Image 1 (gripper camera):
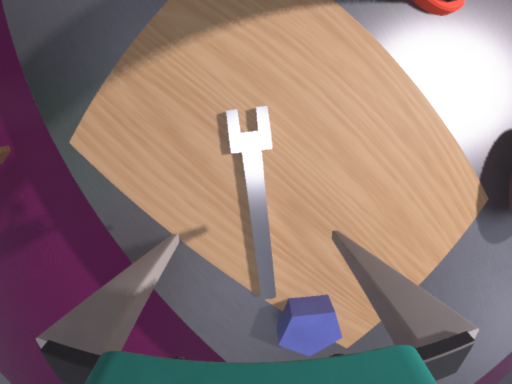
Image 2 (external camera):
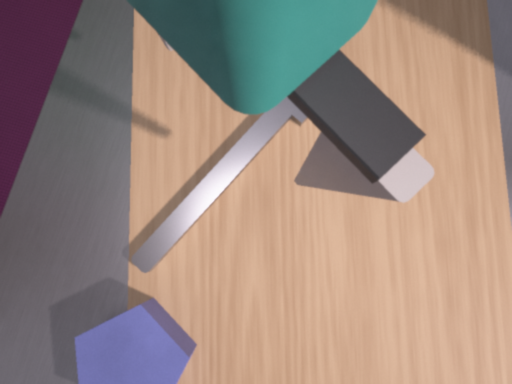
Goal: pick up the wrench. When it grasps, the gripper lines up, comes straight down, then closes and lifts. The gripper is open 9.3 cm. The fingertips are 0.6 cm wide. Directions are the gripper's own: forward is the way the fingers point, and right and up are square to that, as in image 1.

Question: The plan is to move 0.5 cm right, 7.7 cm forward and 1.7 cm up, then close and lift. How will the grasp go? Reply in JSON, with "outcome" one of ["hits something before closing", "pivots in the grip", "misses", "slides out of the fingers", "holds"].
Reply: {"outcome": "misses"}
